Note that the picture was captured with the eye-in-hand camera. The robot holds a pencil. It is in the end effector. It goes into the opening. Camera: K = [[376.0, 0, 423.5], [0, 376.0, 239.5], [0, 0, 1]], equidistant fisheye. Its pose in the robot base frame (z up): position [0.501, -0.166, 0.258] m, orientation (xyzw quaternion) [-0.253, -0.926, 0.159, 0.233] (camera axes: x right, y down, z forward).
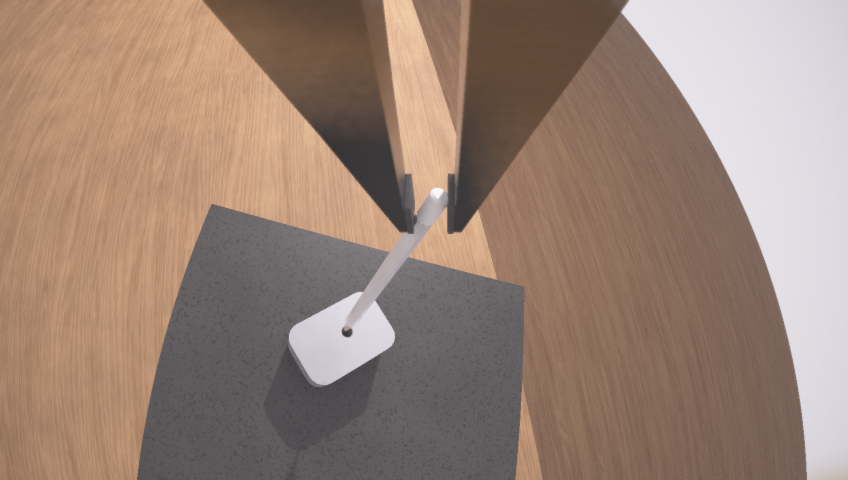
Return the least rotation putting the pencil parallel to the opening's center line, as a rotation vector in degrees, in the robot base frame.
[-4, 7, 0]

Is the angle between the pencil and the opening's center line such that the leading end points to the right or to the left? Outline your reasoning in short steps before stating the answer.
Leading end at (344, 331)
50 mm back along its center line: (364, 303)
If it were straight, that would be at (358, 313)
The difference has a component of 5.2 px to the right
At about 1.81 px/mm, that's 5.2 / 1.81 = 2.9 mm
Its rear end leans asin(2.9 / 50) = 3° that way, so its leading end points to the left
Answer: left

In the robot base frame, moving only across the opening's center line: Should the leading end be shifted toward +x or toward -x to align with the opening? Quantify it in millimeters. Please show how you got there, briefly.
Move to the right ≈ 5.5 mm, along [-0.82, 0.58, 0.00]
Move toward the bottom of the picture ≈ -4.5 mm, along [0.58, 0.82, 0.00]
x: 5.5 × -0.82 + -4.5 × 0.58 = -7.1 mm
Answer: -x, 7.1 mm

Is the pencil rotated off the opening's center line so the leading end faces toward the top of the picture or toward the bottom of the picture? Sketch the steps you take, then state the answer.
Leading end at (344, 331)
50 mm back along its center line: (364, 303)
If it were straight, that would be at (358, 313)
The difference has a component of 11.5 px toward the top of the picture
At about 1.77 px/mm, that's 11.5 / 1.77 = 6.5 mm
Its rear end leans asin(6.5 / 50) = 7° that way, so its leading end points toward the bottom of the picture
Answer: down

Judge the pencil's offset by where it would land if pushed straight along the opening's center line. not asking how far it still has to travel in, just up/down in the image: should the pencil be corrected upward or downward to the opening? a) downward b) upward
b

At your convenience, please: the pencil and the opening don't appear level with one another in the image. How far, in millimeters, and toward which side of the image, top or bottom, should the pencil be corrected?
Toward the top, 4.5 mm

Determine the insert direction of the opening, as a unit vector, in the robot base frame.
[0.00, 0.00, -1.00]

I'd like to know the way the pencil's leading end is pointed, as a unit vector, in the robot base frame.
[0.12, 0.07, -0.99]

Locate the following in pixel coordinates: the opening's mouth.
(347, 331)

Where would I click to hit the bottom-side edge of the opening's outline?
(347, 337)

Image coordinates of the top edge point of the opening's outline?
(347, 326)

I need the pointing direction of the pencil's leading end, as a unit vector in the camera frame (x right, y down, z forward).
[-0.40, 0.52, 0.76]

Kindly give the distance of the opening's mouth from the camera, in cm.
27.6 cm

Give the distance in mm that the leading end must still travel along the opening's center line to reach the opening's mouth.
Unclear when looking along the axis: roughly 3 to 31 mm. A look from the side would settle it.

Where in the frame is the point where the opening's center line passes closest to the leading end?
(352, 325)

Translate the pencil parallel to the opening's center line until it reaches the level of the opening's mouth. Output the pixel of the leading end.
(339, 337)
